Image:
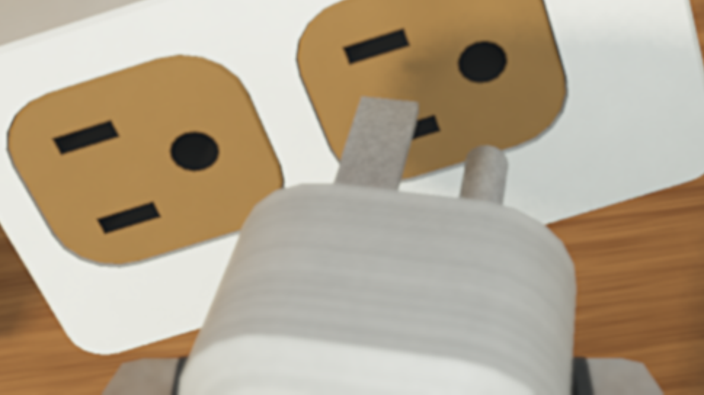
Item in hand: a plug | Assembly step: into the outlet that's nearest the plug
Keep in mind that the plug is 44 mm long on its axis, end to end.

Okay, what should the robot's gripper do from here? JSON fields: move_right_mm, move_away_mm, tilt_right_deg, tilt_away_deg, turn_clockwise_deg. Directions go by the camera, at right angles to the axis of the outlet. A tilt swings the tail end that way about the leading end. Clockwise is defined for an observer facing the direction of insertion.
{"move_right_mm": 1.8, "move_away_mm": -3.9, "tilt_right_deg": 15, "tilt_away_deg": 1, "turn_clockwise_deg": -18}

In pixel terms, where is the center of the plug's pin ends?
(435, 154)

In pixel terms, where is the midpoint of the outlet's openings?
(434, 77)

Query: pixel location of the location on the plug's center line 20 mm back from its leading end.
(407, 278)

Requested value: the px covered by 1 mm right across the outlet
8.6

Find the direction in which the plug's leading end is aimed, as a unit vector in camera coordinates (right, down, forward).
[0.17, -0.48, 0.86]

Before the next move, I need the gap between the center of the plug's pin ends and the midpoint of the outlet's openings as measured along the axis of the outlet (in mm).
9.3 mm

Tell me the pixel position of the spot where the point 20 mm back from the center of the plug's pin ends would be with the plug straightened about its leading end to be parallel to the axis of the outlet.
(459, 275)

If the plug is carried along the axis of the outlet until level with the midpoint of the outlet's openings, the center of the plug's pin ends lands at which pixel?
(425, 107)

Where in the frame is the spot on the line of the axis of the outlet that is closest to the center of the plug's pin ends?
(444, 122)
